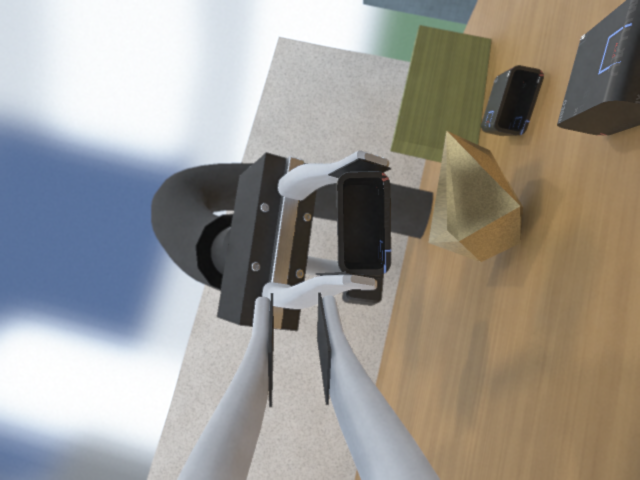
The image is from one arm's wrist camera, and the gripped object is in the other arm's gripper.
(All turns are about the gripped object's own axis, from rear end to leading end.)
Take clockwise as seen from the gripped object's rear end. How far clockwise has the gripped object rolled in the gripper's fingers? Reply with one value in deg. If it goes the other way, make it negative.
8
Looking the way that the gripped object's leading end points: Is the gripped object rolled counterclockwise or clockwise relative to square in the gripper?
clockwise
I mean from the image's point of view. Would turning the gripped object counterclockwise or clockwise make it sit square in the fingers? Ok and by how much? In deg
clockwise, 8°
